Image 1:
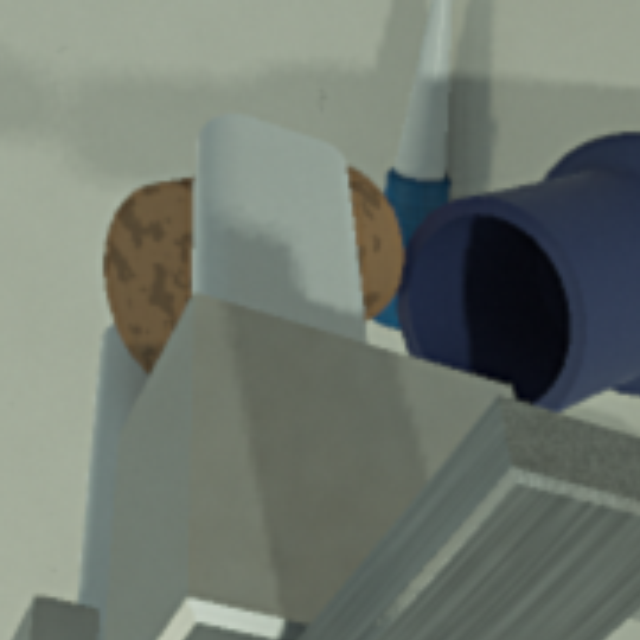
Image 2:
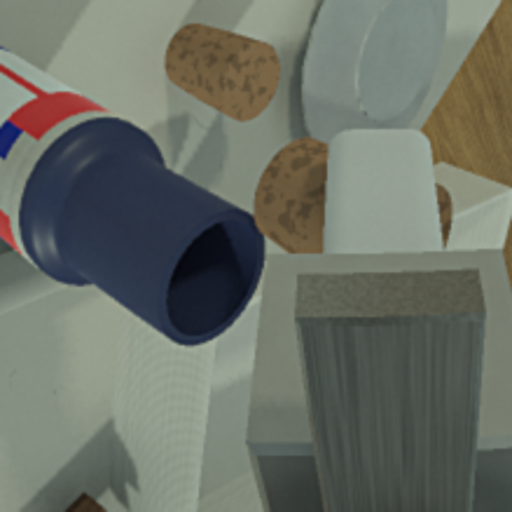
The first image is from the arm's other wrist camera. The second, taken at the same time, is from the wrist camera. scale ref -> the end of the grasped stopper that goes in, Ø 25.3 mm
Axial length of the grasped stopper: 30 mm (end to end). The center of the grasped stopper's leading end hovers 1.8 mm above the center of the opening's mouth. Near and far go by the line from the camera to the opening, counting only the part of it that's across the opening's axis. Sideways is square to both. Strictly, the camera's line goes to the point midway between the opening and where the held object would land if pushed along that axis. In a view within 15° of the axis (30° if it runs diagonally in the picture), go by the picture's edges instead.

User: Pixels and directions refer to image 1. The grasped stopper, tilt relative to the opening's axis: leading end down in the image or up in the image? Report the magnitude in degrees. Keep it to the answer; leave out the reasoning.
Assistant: up, 3 degrees

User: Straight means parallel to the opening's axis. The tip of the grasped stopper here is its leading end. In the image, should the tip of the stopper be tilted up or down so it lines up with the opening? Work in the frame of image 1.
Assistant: down

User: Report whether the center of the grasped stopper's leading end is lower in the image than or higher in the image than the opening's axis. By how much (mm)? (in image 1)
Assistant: higher, 14 mm

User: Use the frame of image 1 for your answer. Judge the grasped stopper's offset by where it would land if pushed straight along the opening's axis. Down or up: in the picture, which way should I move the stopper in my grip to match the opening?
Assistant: down

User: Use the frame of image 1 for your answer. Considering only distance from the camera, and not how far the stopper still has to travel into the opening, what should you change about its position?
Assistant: Move it closer to the camera
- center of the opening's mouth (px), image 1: x=486, y=314
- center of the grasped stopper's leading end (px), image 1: x=337, y=243
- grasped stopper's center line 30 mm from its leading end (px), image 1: x=176, y=291
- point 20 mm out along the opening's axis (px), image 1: x=383, y=347
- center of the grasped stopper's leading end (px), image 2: x=292, y=188
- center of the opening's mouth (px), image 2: x=214, y=279
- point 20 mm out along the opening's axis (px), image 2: x=292, y=324
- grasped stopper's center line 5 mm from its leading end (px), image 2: x=310, y=198
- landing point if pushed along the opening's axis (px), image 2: x=286, y=185
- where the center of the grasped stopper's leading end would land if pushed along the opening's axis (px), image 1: x=346, y=241

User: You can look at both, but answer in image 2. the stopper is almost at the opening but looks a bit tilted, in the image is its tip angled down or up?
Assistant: its tip is angled up.

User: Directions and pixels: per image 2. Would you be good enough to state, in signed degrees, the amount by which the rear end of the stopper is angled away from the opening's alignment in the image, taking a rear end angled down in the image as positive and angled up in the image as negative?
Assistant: +2°
